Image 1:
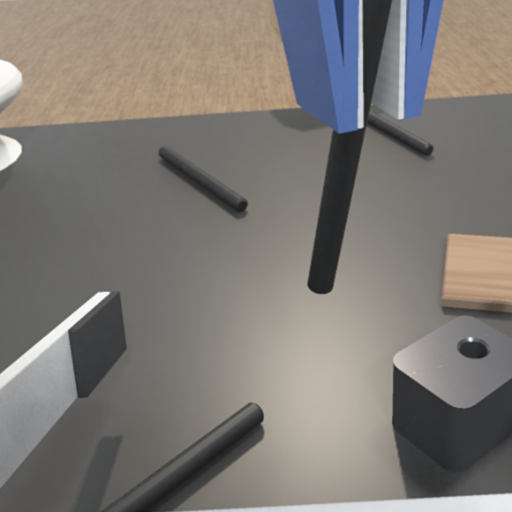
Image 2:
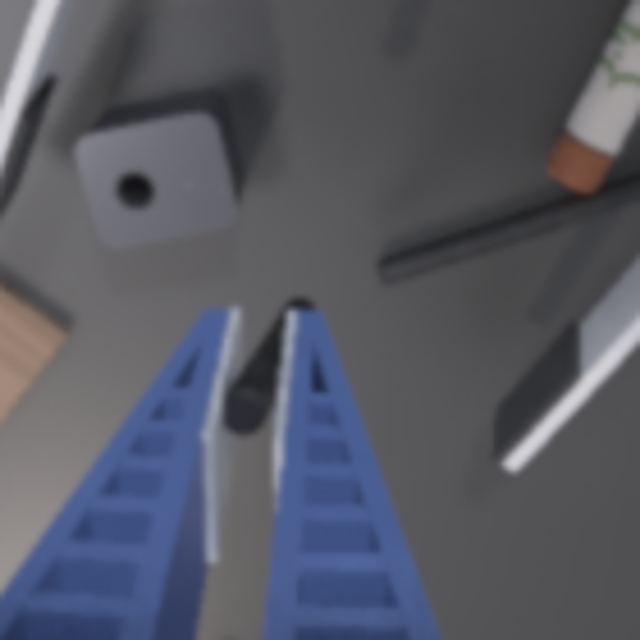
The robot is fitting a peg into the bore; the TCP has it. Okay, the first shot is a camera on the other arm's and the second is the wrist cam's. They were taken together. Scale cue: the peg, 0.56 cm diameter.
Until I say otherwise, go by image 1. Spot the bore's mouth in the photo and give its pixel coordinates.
(473, 348)
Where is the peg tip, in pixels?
(319, 287)
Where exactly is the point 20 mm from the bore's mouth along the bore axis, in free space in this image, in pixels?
(481, 274)
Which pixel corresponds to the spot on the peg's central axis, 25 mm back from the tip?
(337, 195)
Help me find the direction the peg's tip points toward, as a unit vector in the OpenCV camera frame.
[-0.15, 0.72, 0.68]
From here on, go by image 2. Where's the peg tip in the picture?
(300, 312)
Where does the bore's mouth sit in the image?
(134, 190)
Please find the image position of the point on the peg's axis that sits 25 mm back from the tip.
(284, 340)
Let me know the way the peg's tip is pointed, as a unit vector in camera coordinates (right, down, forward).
[0.08, -0.09, 0.99]
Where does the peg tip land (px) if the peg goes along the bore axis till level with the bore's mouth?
(304, 270)
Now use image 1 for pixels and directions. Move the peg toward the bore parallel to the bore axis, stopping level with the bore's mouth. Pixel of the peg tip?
(323, 354)
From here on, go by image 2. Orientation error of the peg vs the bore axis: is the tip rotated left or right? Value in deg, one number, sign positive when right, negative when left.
7.5
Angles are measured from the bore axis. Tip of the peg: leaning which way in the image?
Right
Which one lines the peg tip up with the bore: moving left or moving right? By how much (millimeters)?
Left, 34 mm
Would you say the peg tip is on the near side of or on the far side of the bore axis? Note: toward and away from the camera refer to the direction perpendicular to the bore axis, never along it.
Far side
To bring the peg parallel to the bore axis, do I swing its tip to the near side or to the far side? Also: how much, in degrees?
Near side, 13.4°
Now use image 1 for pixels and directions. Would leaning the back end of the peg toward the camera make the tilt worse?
Yes
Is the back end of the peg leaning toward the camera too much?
Yes
